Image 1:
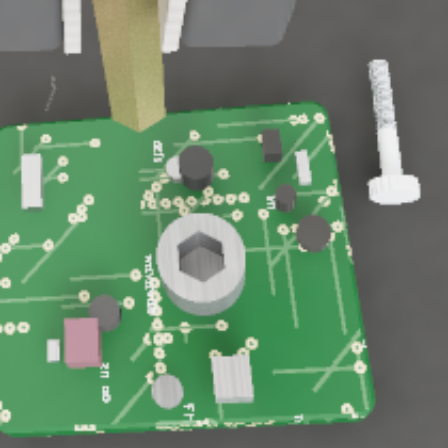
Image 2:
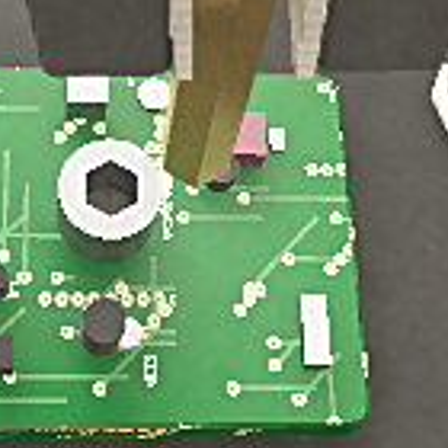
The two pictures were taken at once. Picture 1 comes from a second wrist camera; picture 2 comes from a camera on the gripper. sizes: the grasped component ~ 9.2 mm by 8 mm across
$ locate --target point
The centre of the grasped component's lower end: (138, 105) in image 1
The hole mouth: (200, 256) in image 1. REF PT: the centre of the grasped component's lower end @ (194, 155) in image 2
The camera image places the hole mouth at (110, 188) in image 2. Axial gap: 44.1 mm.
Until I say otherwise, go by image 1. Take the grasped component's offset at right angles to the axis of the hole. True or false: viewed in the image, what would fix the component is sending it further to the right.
True
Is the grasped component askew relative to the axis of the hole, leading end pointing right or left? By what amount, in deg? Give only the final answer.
2 degrees left
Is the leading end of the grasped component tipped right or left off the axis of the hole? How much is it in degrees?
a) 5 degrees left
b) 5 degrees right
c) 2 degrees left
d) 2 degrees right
c
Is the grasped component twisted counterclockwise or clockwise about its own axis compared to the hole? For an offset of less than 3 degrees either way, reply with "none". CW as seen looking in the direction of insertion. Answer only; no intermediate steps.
none
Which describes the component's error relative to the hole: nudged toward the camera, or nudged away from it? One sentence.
It's nudged away from the camera.
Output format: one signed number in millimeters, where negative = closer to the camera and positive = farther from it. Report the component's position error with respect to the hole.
13
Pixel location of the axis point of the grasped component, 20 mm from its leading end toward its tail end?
(132, 50)
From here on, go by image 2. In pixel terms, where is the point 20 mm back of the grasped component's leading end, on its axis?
(210, 85)
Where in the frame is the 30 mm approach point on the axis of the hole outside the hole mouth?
(126, 108)
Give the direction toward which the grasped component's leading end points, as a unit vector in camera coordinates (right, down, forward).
[-0.07, 0.51, 0.86]
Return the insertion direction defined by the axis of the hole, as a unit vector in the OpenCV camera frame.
[-0.11, 0.51, 0.85]
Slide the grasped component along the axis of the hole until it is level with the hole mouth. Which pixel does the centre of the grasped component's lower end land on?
(158, 267)
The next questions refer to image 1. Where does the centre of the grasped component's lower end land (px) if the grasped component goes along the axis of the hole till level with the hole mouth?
(156, 192)
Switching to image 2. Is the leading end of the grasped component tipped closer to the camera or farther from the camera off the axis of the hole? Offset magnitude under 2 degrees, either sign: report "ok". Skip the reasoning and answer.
ok
